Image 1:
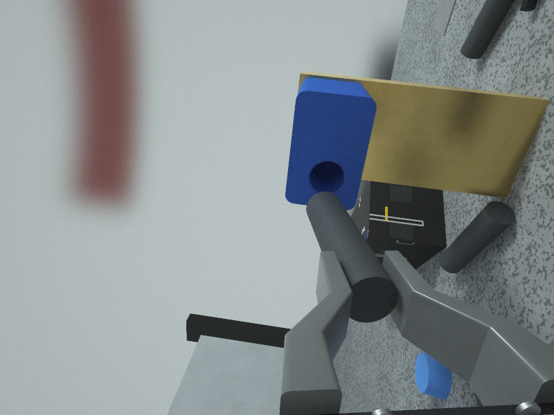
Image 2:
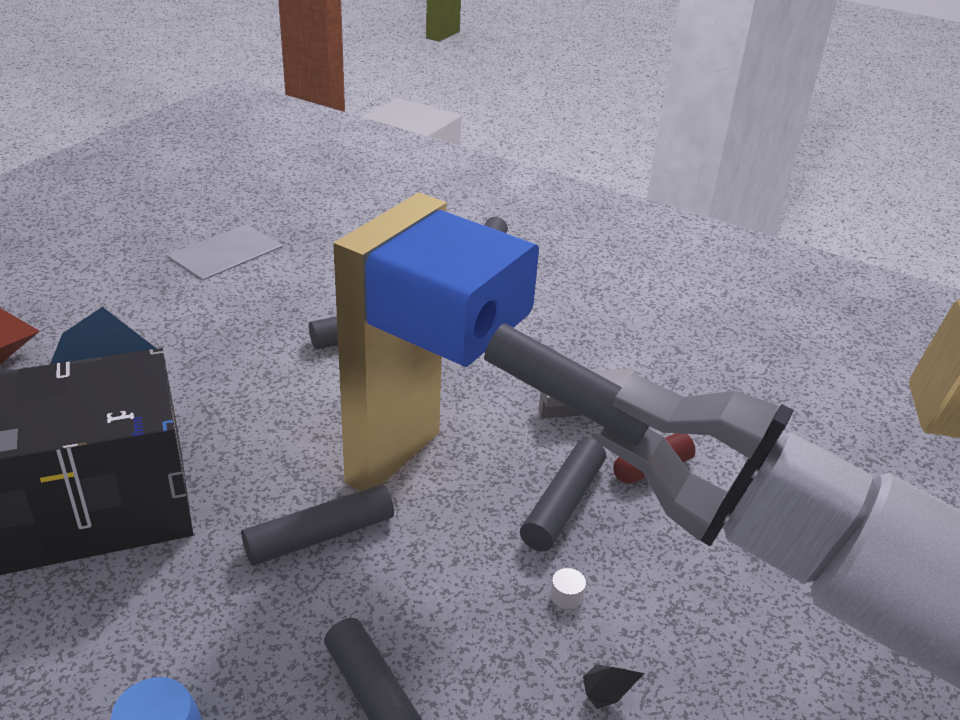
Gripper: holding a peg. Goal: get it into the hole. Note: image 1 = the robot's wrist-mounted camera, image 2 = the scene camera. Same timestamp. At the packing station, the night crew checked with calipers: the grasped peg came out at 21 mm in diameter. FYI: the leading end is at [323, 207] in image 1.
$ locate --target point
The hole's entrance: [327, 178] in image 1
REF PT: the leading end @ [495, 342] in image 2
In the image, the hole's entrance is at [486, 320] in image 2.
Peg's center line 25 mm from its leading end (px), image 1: [333, 226]
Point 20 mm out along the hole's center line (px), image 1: [327, 191]
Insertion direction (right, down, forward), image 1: [0.11, -0.45, 0.89]
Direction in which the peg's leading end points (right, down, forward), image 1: [-0.08, -0.40, 0.91]
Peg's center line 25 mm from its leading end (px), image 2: [538, 366]
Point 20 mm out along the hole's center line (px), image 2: [519, 334]
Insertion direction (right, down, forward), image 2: [-0.83, -0.36, 0.42]
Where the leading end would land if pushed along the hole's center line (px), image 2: [471, 332]
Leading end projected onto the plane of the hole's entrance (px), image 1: [323, 197]
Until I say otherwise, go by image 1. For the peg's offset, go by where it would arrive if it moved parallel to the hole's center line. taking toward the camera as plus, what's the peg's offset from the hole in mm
-13 mm
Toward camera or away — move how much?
13 mm toward the camera.
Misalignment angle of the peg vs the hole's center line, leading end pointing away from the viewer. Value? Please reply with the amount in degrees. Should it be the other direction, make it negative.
2
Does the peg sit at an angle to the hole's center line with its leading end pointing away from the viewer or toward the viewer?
Away
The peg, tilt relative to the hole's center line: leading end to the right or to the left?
Left
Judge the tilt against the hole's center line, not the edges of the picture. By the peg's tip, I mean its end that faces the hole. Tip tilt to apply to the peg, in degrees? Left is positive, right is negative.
-12°
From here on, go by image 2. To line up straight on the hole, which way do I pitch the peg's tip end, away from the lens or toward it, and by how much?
Away from the lens, 10°
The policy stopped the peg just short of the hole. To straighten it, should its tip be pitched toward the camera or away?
Its tip should be pitched away from the camera.
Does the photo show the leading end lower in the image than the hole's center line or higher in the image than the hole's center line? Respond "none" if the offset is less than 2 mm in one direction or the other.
Lower
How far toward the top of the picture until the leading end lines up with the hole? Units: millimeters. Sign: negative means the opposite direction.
8
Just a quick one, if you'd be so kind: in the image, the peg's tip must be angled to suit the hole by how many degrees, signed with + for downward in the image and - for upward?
+6°
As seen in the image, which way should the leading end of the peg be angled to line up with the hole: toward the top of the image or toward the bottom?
bottom
